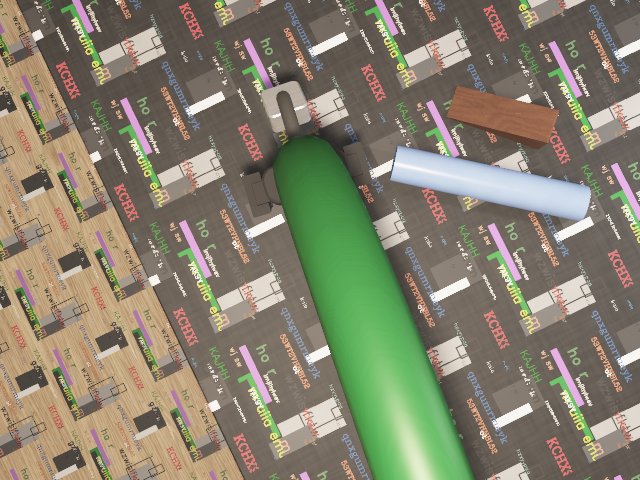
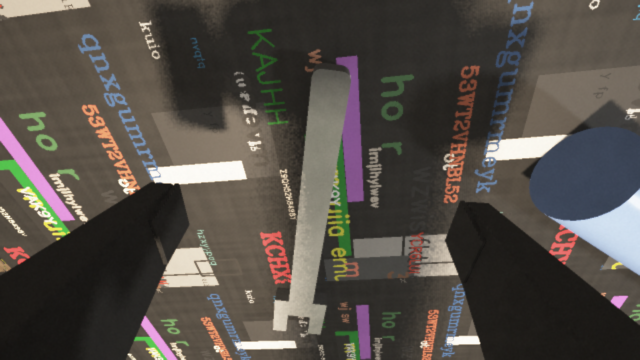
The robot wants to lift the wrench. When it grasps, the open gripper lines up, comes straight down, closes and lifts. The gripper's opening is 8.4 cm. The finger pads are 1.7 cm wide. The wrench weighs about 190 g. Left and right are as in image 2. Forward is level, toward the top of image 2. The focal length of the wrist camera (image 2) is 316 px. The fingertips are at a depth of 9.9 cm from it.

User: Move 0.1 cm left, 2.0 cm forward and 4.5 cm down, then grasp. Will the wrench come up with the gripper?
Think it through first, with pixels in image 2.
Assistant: Open fingertips: (214, 94) and (425, 107)
Their height above the table: 0.4 cm
Way in: clear.
The fingers overlap it by 0.4 cm from their tips.
Width at the pads: 1.4 cm
Once gripped, the pads press on it head-on.
Weight: about 190 g
Center of mass: (308, 245), 8.2 cm horizontally from the middle of where it's gripped
The pads can hold that.
Answer: Yes.
